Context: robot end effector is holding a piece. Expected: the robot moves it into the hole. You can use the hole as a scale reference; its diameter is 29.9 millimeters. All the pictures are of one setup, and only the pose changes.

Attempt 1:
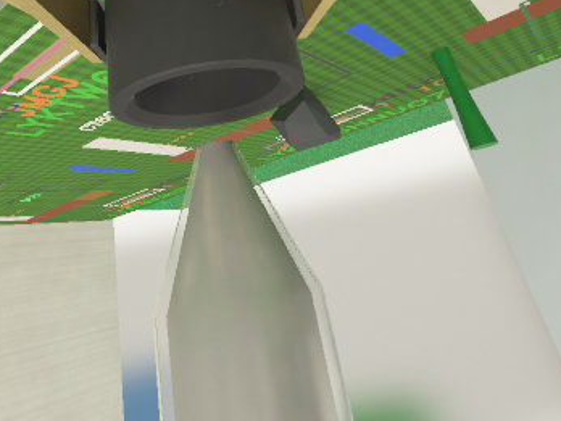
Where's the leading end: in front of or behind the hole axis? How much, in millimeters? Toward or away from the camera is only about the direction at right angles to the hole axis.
0 mm

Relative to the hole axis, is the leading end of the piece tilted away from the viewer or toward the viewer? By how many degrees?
0 deg

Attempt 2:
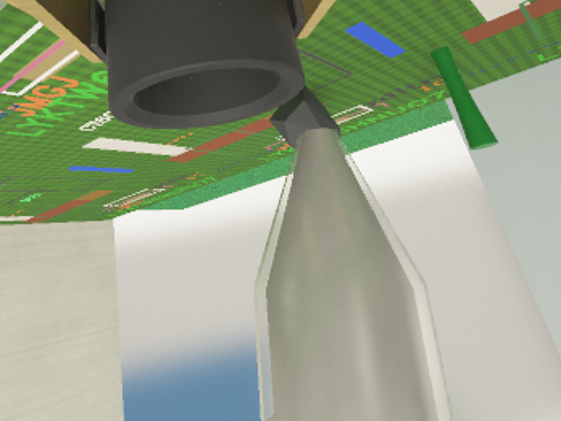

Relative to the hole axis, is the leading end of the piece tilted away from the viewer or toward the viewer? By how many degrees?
1 deg toward

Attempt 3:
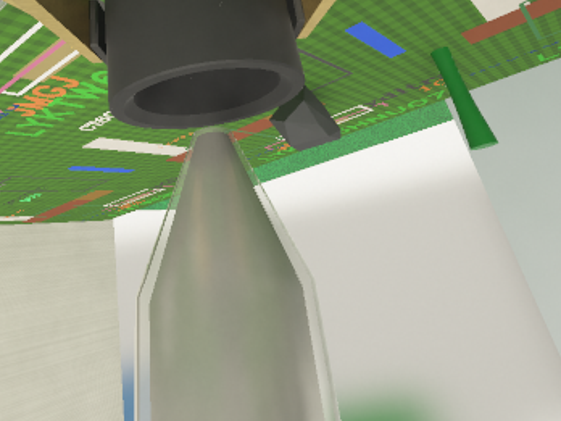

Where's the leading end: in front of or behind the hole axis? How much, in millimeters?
2 mm in front

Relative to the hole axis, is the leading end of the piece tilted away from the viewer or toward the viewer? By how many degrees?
5 deg away

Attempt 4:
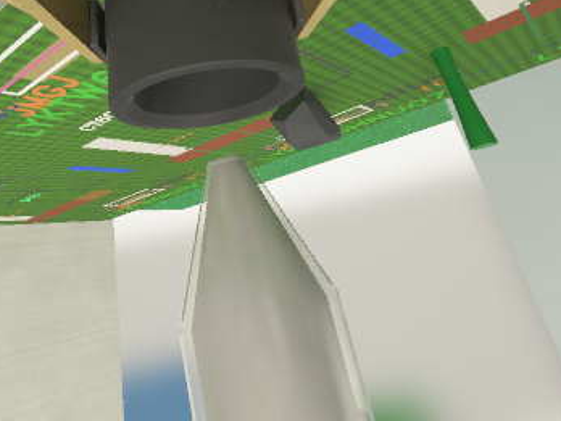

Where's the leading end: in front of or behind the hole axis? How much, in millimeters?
2 mm behind

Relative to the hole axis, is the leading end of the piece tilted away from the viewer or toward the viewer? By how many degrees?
6 deg toward

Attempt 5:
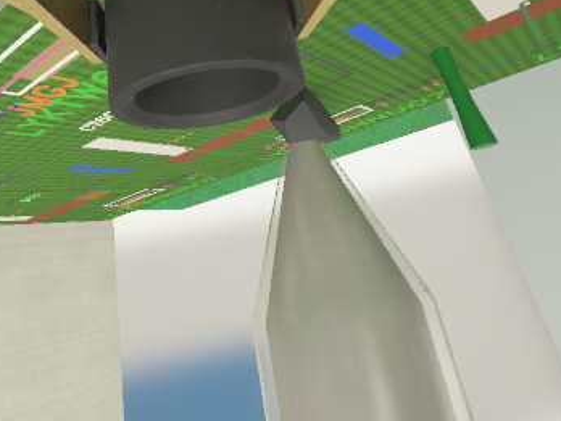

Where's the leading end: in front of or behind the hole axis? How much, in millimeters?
2 mm in front

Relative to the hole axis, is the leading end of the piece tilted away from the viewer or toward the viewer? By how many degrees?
1 deg away

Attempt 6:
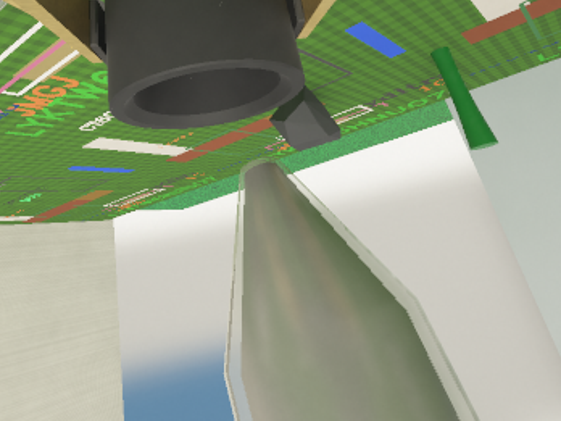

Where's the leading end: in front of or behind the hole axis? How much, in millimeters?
6 mm in front

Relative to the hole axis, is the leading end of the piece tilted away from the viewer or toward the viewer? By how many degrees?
13 deg away
